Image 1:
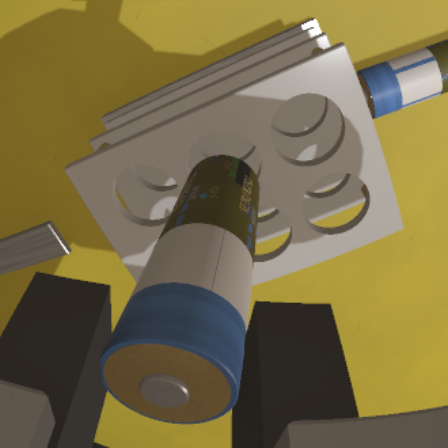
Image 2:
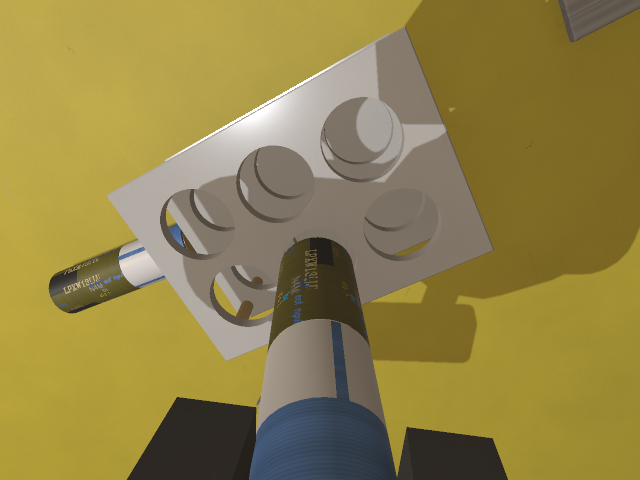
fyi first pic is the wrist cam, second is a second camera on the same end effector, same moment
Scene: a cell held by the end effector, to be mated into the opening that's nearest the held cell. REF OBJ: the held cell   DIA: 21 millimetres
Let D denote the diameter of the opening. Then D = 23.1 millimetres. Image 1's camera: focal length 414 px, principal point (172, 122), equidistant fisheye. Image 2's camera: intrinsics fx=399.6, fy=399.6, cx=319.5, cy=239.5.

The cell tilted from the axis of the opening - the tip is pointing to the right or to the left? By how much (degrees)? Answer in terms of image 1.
Right, 4.3 degrees
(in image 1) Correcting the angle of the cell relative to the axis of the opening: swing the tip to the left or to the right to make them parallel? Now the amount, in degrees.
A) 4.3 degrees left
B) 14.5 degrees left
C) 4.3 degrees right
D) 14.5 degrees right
A
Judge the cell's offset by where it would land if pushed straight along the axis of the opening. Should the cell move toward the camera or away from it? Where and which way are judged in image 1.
toward
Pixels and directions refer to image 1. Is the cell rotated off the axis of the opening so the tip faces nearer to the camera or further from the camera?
Further
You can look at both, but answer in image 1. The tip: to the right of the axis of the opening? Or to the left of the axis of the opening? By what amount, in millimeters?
0 mm
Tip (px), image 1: (223, 188)
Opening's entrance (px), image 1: (223, 166)
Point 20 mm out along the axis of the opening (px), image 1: (220, 197)
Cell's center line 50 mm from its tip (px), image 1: (191, 303)
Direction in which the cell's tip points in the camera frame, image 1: [0.22, -0.27, 0.94]
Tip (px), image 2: (316, 270)
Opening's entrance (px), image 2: (319, 263)
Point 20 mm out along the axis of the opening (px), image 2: (315, 295)
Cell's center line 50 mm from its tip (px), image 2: (320, 410)
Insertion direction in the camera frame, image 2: [0.05, -0.37, 0.93]
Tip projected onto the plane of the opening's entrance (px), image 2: (318, 255)
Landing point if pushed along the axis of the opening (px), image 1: (224, 173)
